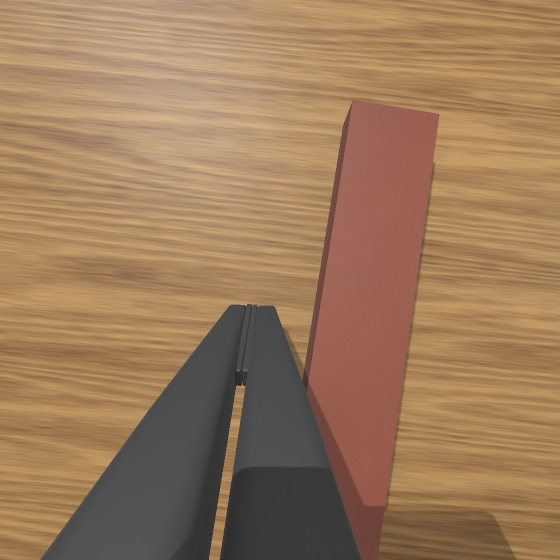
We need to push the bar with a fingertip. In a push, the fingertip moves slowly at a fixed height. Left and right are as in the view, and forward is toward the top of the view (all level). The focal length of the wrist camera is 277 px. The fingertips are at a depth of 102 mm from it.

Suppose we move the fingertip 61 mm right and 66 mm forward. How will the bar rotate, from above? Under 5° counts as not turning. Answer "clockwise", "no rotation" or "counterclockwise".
clockwise

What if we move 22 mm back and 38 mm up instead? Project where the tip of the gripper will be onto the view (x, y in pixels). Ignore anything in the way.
(236, 419)

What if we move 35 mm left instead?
(156, 310)
